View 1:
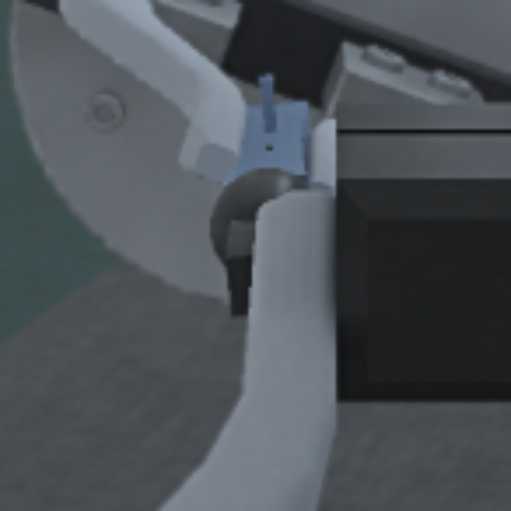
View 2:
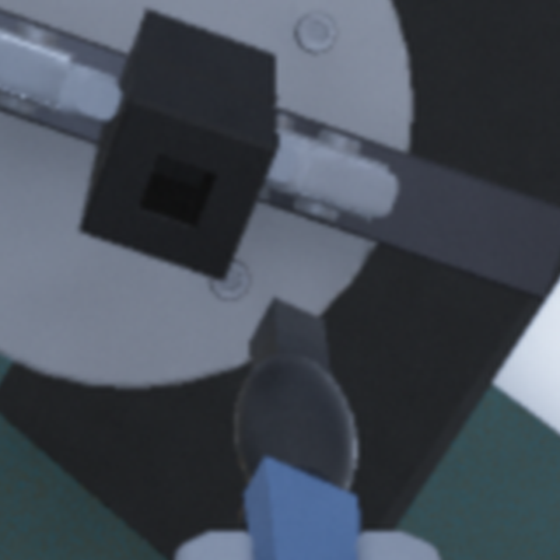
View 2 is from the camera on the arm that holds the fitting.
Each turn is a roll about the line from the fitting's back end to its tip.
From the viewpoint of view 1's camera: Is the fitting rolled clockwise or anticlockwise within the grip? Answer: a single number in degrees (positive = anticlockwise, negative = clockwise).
26.4
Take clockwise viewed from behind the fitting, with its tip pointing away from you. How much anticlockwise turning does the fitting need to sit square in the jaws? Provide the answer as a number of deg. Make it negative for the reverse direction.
26.4
